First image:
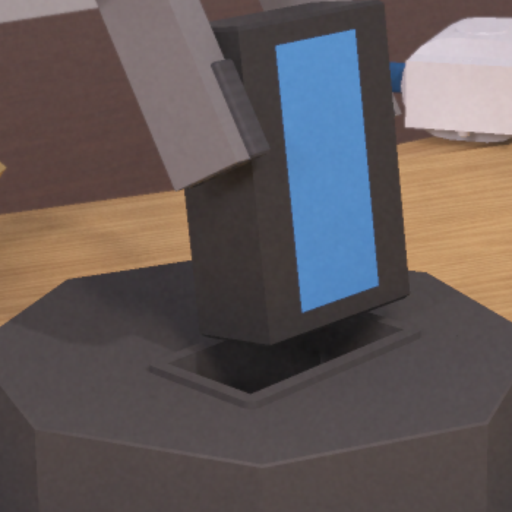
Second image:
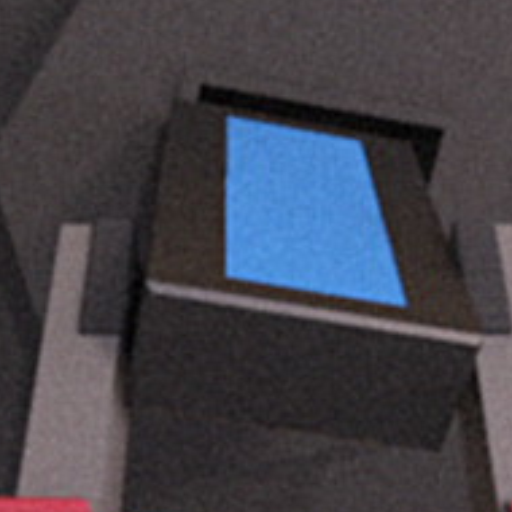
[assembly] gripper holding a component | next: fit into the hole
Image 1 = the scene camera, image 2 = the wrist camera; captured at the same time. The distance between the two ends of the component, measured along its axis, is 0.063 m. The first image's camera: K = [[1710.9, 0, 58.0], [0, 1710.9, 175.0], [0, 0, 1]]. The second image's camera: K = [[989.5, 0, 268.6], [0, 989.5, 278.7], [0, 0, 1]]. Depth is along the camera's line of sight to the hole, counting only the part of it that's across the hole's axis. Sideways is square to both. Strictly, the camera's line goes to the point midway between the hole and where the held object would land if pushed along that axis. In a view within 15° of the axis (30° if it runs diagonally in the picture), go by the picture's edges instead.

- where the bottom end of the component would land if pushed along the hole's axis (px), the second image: (278, 160)
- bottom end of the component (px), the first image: (307, 317)
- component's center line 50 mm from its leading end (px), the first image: (283, 77)
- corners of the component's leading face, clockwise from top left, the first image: (206, 337), (339, 290), (404, 298), (270, 347)
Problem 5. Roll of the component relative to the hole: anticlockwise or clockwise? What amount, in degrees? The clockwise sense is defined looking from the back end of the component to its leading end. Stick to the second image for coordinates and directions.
0 degrees
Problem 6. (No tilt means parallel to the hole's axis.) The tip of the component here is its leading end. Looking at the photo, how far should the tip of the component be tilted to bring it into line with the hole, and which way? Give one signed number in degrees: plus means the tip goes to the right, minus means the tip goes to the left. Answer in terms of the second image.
-5°
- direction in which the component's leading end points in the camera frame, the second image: [-0.03, -0.52, 0.86]
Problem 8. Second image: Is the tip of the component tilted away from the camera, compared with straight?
No
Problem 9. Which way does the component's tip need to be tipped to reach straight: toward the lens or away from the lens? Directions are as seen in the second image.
Away from the lens, by 6°.
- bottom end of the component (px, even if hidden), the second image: (280, 167)
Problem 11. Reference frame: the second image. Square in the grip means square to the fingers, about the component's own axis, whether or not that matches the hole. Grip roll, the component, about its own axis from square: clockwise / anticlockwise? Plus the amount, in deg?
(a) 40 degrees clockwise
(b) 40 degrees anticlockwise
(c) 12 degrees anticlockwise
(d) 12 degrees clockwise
d
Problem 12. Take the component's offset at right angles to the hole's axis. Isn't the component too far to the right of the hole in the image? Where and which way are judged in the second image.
No
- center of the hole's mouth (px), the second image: (311, 165)
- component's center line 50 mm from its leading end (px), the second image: (296, 319)
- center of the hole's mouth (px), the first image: (287, 346)
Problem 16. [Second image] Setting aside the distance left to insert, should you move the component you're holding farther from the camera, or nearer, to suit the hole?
Farther
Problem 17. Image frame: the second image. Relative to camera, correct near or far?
Far
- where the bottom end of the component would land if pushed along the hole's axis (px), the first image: (307, 337)
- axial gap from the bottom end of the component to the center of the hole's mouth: 4.4 mm
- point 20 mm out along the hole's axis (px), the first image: (286, 253)
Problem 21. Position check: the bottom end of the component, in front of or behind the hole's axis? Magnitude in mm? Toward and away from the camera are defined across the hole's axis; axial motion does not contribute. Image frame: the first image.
behind, 4.9 mm
